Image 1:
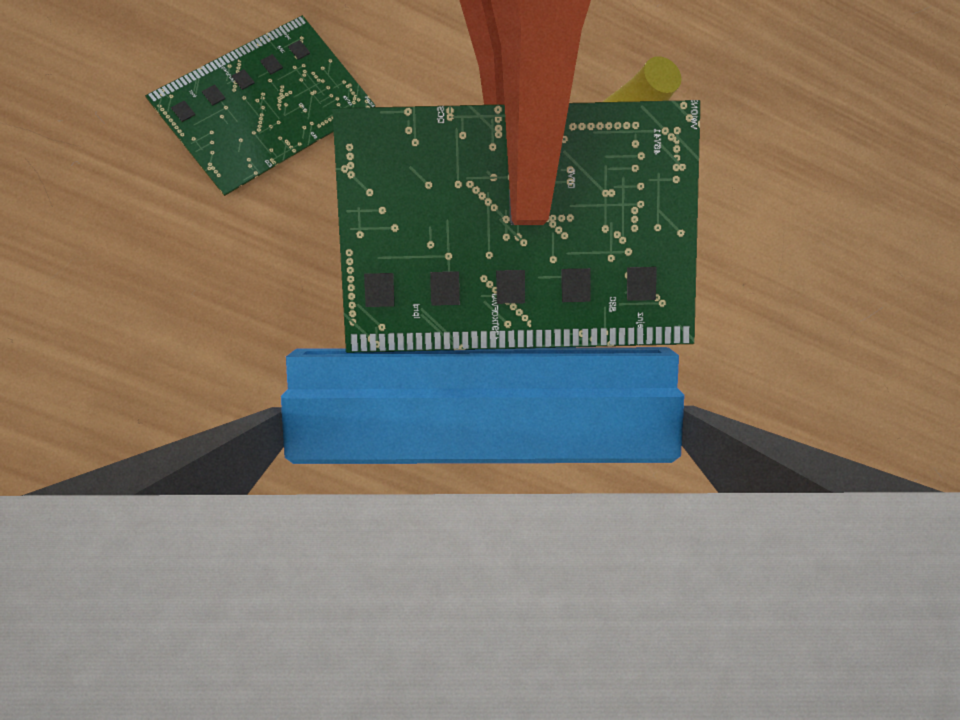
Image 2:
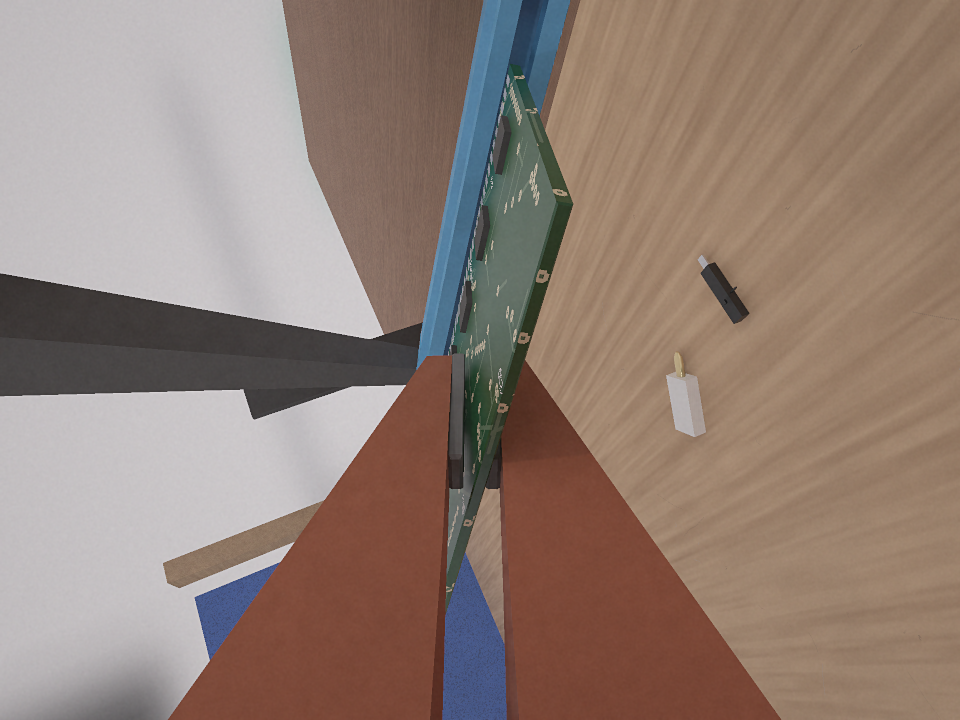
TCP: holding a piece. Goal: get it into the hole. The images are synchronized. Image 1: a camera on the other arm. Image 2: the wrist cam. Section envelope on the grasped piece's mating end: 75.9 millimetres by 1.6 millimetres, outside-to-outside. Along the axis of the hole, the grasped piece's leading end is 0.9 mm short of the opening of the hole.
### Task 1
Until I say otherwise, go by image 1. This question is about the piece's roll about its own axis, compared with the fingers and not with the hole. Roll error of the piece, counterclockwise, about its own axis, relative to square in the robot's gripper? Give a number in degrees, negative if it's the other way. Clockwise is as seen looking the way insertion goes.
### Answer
-11

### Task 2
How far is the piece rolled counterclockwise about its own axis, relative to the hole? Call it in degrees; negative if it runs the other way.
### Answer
1

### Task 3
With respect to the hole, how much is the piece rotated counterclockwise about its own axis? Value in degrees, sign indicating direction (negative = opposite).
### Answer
1

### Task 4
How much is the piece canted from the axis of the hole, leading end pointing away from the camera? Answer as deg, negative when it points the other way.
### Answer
-2

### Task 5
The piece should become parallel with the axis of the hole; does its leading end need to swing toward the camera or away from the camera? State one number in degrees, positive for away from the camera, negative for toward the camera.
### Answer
2

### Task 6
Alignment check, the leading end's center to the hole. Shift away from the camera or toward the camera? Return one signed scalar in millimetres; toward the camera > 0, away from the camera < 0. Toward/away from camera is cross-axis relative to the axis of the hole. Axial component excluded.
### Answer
0

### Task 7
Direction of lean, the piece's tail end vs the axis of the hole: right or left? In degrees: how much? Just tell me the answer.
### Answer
1° left

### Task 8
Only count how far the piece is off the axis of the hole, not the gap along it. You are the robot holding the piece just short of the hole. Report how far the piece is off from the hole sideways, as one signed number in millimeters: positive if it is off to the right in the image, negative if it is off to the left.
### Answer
+8 mm

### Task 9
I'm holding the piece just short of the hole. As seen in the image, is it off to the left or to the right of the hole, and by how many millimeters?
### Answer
To the right, 8 mm
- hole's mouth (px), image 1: (482, 352)
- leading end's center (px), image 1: (520, 348)
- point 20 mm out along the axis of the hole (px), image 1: (482, 260)
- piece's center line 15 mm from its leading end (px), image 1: (519, 279)
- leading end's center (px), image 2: (468, 277)
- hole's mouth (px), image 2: (480, 236)
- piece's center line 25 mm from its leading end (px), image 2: (473, 357)
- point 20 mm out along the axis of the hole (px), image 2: (480, 296)
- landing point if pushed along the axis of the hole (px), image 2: (468, 274)
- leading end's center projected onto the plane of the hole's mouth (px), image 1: (520, 352)

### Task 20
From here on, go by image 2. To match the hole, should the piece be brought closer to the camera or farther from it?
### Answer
Closer

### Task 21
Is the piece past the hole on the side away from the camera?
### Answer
Yes
